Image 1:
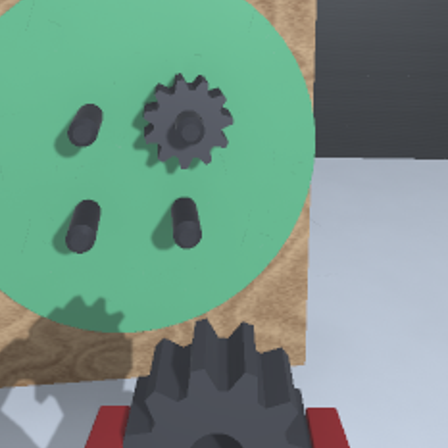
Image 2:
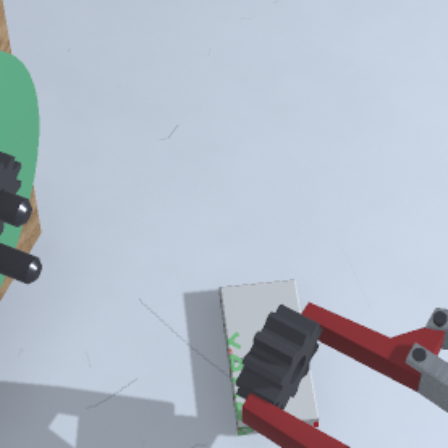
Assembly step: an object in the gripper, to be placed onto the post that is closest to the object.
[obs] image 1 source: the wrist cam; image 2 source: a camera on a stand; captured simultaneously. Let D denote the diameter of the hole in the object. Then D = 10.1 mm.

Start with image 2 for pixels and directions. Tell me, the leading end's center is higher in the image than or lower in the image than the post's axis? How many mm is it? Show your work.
Leading end at (260, 349), post at (37, 272)
Gap along the axis ≈ 80.1 mm
Pushed straight on, it lands at (36, 263)
Its miss has a component of 8.4 px up in the image
Scale that way ≈ 3.07 px/mm
Offset = 8.4 / 3.07 = 2.7 mm
So: 2.7 mm higher

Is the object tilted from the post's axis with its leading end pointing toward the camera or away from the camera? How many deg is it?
4° away

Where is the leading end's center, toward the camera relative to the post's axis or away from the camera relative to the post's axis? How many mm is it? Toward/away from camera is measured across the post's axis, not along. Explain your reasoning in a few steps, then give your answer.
Image 2: leading end at (260, 349), post at (37, 272)
Image 1: leading end at (217, 400), post at (188, 237)
Let g be the gap along the axis, d the offset away from image 2's camera, and s the offset downward in image 2
s ≈ -2.7 mm
In image 2 it looks 74.3 mm out along the axis: 0.95 g + 0.31 d = 74.3
In image 1 it looks 28.9 mm out along the axis: 0.43 g + 0.86 d + 0.26 s = 28.9
Solving: g = 80.0 mm, d = -5.6 mm
So: 5.6 mm toward
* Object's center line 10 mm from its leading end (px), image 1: (217, 444)
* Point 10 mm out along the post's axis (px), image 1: (190, 252)
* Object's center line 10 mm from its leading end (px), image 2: (287, 364)
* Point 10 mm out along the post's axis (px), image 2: (64, 283)
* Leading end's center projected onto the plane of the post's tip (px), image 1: (188, 218)
